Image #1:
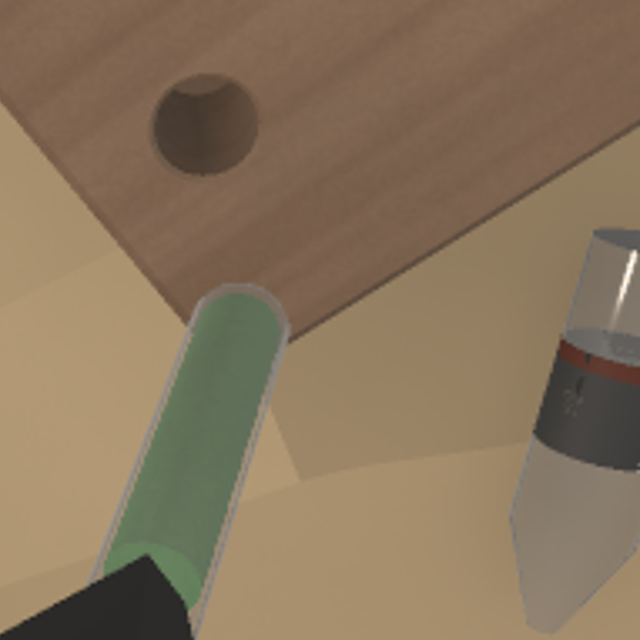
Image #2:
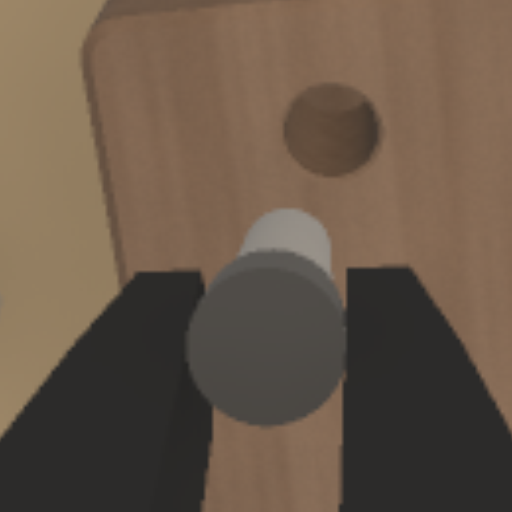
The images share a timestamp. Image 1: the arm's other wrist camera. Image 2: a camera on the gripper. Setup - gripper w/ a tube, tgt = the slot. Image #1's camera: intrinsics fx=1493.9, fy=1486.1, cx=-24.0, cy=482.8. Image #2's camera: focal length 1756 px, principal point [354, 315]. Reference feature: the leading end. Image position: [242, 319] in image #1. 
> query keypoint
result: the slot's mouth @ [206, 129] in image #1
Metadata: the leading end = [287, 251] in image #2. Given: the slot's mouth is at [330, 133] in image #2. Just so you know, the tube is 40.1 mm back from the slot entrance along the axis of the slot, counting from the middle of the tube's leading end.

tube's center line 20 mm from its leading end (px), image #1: [195, 454]
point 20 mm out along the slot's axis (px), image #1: [214, 199]
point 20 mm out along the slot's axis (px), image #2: [327, 187]
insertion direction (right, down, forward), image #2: [0.01, -0.40, 0.92]
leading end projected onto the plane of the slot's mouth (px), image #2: [301, 132]
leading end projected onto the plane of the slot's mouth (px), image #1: [221, 156]
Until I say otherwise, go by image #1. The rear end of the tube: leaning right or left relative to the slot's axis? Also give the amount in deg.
15 deg left
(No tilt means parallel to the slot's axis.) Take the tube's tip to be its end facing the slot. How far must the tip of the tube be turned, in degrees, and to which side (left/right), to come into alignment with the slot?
15 degrees, left
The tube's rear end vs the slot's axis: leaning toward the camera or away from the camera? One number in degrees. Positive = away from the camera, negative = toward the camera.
+5
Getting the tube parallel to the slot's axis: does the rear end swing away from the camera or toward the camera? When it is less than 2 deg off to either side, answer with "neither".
toward
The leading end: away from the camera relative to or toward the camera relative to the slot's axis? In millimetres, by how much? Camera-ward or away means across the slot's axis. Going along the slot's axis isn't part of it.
3.5 mm away
